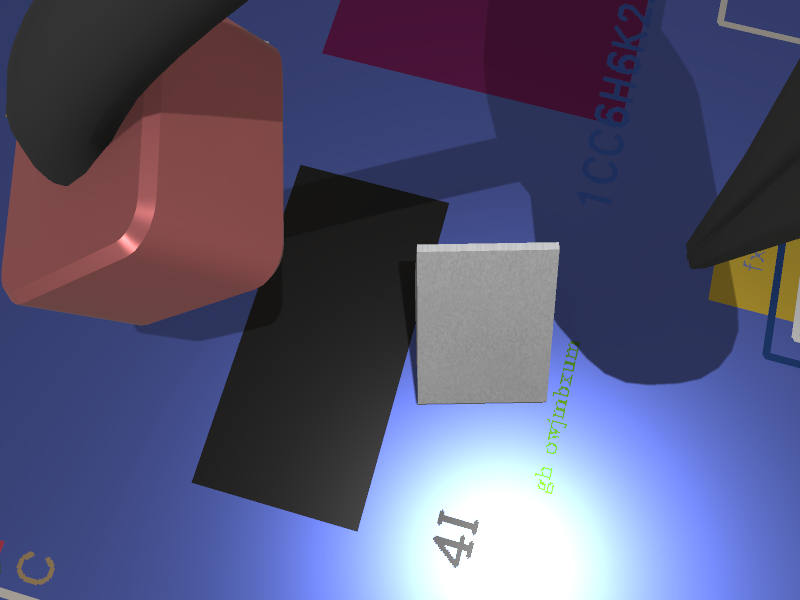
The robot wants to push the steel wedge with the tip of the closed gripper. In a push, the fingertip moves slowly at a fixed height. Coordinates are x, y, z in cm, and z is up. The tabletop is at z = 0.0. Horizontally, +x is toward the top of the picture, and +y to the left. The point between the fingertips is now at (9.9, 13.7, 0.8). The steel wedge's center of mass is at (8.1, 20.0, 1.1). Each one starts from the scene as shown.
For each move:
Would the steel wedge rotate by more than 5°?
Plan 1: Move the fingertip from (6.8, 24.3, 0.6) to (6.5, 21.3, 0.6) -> Yes.
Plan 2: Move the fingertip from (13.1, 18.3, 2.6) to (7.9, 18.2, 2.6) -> Yes.
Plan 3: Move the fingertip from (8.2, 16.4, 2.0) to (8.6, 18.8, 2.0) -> Yes.
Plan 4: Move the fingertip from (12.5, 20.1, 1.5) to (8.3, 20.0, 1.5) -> No.
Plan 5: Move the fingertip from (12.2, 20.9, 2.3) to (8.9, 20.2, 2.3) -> No.
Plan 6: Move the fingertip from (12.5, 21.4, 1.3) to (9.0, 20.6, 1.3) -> Yes.
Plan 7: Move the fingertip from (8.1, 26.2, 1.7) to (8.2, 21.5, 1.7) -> No.
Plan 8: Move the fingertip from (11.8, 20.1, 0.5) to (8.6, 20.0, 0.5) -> No.
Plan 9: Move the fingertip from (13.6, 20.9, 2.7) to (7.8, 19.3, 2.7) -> Yes.
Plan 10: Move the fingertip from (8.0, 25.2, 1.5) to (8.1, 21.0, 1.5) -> No.
